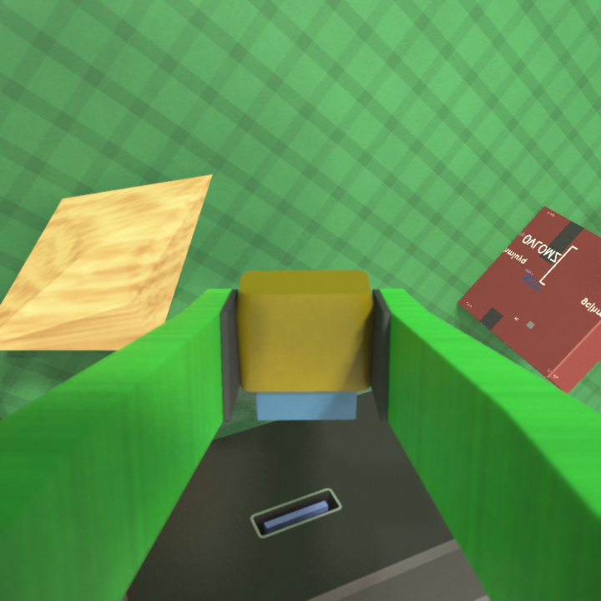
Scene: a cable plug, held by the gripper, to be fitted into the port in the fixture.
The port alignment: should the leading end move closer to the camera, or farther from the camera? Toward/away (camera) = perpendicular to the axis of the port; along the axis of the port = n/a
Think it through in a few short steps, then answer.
Leading end at (306, 411), port at (296, 512)
Gap along the axis ≈ 42.4 mm
Pushed straight in, it lands at (306, 527)
Its miss has a component of 15.4 px closer to the camera
Scale that way ≈ 2.96 px/mm
Offset = 15.4 / 2.96 = 5.2 mm
=> farther
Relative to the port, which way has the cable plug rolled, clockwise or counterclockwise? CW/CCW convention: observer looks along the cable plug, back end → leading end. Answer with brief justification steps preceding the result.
Across its leading end, its midline runs from (257, 411) to (355, 410)
Matched to the port, that would run from (260, 425) to (349, 397)
So it's rolled about 25° clockwise
=> clockwise
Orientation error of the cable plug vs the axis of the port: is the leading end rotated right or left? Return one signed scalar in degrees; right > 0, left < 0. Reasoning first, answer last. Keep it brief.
Leading end at (306, 411)
30 mm back along its center line: (304, 304)
If it were straight, that would be at (306, 306)
The difference has a component of 1.6 px left
At about 4.66 px/mm, that's 1.6 / 4.66 = 0.3 mm
Its back end leans asin(0.3 / 30) = 1° that way, so its leading end points right
=> 1
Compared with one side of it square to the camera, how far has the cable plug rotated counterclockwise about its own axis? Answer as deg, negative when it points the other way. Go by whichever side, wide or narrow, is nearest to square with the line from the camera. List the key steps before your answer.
Across its leading end, its midline runs from (257, 411) to (355, 410)
Square to the camera, that would run from (257, 411) to (355, 410)
So it's rolled about 0°
=> 0
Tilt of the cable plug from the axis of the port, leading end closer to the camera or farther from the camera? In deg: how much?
closer, 1°
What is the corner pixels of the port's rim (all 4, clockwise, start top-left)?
(252, 517), (328, 489), (340, 507), (261, 536)
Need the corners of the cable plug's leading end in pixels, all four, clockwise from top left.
(258, 402), (354, 401), (356, 420), (256, 421)
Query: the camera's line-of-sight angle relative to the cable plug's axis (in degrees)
49°
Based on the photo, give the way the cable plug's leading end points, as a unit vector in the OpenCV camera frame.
[0.01, 0.85, 0.52]
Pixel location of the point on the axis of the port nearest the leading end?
(295, 396)
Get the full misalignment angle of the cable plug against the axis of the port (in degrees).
2°
